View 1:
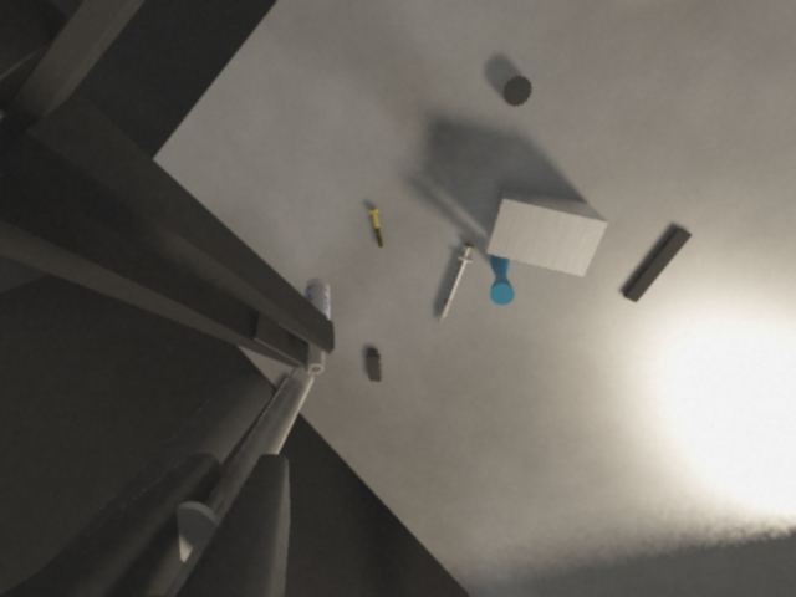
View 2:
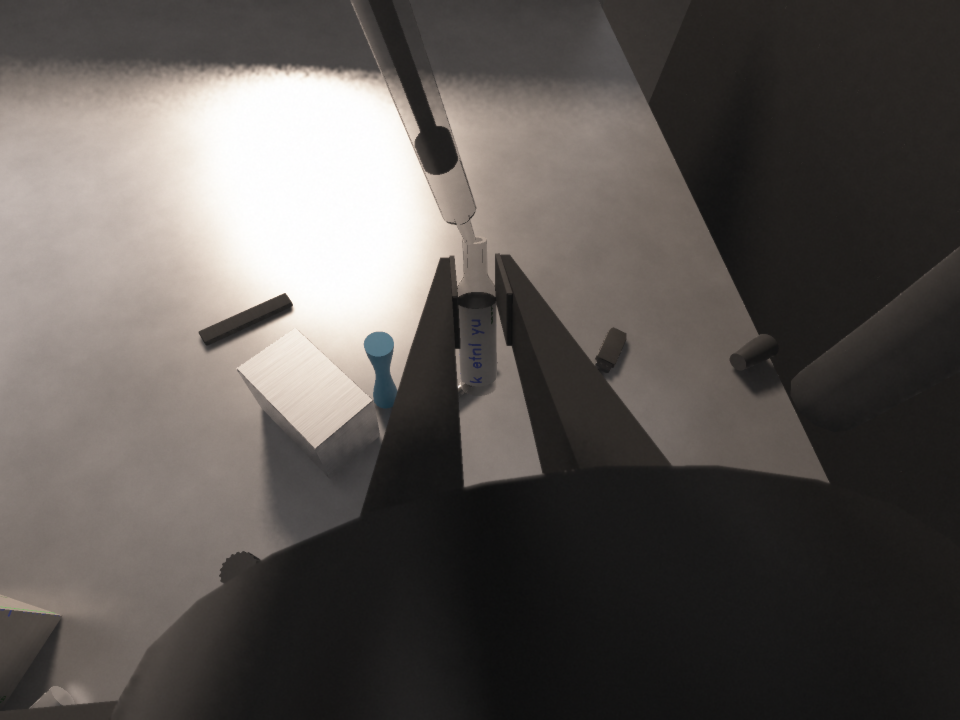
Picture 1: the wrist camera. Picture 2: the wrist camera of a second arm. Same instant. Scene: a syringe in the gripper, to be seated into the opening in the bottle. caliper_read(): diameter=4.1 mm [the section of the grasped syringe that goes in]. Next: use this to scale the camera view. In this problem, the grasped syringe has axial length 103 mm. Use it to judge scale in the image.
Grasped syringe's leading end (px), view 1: [308, 365]
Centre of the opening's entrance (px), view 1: [315, 369]
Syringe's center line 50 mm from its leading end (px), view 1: [269, 433]
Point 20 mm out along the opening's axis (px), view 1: [314, 412]
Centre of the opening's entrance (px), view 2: [474, 239]
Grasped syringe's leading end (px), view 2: [469, 240]
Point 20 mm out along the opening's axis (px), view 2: [472, 166]
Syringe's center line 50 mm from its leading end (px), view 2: [406, 70]
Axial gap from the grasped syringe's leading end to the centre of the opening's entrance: 2.0 mm
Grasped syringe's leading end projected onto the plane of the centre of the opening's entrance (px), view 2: [470, 247]
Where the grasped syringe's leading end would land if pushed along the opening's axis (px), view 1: [308, 361]
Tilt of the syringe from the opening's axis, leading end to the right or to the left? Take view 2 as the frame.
Right
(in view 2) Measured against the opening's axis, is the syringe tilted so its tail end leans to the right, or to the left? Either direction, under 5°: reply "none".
Left
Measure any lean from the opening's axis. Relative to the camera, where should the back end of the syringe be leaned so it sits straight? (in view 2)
Away from the camera
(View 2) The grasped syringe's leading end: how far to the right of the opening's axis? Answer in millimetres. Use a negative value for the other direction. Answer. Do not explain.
-1.3
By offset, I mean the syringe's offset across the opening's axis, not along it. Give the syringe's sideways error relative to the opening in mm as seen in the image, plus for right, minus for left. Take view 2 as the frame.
-1.3 mm
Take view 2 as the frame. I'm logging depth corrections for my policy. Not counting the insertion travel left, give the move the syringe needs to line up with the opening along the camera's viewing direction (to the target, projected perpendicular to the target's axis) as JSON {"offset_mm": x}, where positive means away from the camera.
{"offset_mm": 6.1}
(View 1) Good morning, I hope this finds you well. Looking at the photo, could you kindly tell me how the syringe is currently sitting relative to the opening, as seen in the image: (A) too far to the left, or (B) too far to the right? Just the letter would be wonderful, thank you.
A
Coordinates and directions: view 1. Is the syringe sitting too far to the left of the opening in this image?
Yes
